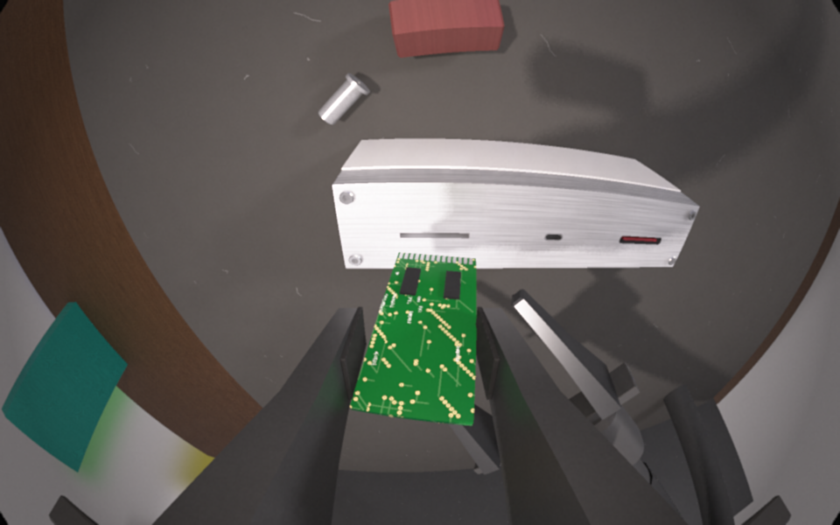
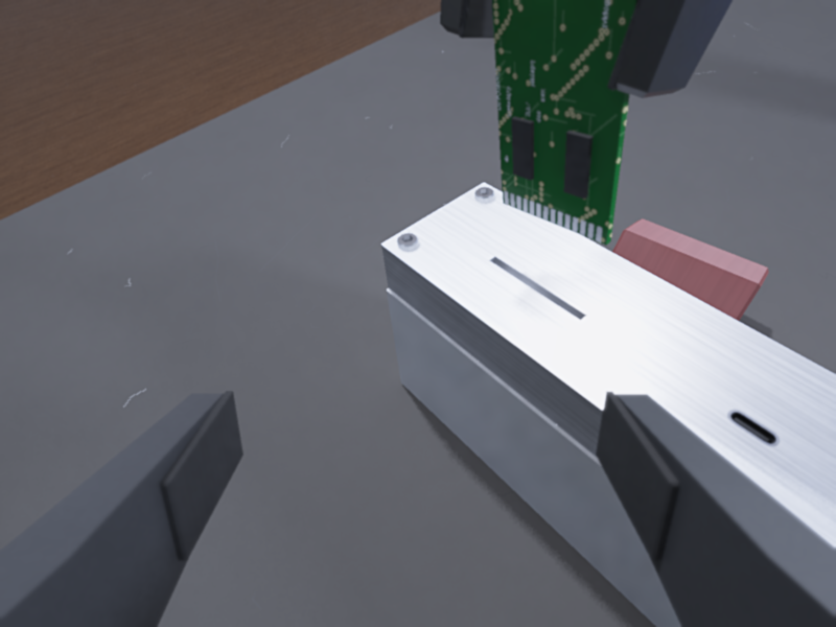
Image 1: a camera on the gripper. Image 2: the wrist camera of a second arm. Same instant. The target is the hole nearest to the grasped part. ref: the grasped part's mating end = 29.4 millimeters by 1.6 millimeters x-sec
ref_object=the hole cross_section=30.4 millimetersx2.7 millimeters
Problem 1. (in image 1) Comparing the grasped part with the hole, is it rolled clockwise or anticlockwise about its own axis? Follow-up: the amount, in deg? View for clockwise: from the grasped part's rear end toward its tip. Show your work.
Across its tip, its midline runs from [398, 253] to [475, 259]
Matched to the hole, that would run from [398, 253] to [475, 259]
So it's rolled about 0°
Answer: 0 degrees

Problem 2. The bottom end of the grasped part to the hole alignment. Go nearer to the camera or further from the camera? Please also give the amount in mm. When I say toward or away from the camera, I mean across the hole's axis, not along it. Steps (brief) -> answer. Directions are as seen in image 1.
Image 1: tip at [437, 256], hole at [434, 235]
Image 2: tip at [552, 221], hole at [535, 286]
Let g be the gap along the axis, d the offset away from image 1's camera, and s the offset to the right in image 1
s ≈ 0.3 mm
In image 1 it looks 8.0 mm out along the axis: 0.53 g + 0.85 d = 8.0
In image 2 it looks 15.2 mm out along the axis: 0.71 g - 0.62 d - 0.33 s = 15.2
Solving: g = 19.3 mm, d = -2.6 mm
Answer: 2.6 mm further

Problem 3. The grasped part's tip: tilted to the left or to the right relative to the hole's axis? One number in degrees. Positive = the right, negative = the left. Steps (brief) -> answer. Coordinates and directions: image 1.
Tip at [437, 256]
50 mm back along its center line: [418, 371]
If it were straight, that would be at [445, 371]
The difference has a component of 26.8 px to the left
At about 3.89 px/mm, that's 26.8 / 3.89 = 6.9 mm
Its rear end leans asin(6.9 / 50) = 8° that way, so its tip points to the right
Answer: 8
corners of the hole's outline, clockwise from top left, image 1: [399, 232], [469, 233], [469, 238], [399, 238]
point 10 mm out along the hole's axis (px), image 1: [435, 248]
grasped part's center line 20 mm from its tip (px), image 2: [554, 138]
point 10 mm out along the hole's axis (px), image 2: [539, 257]
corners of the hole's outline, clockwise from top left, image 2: [488, 260], [495, 255], [587, 315], [580, 320]
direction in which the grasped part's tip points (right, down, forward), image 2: [0.16, 0.71, 0.68]
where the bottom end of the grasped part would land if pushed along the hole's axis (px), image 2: [541, 281]
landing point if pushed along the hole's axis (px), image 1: [435, 230]
